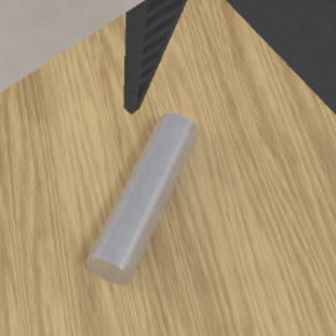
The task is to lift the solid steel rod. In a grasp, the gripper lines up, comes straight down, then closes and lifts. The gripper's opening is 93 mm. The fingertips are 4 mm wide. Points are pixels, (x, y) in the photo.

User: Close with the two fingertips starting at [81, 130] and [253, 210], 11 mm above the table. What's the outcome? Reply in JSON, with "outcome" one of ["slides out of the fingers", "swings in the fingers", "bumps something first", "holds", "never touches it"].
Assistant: {"outcome": "holds"}
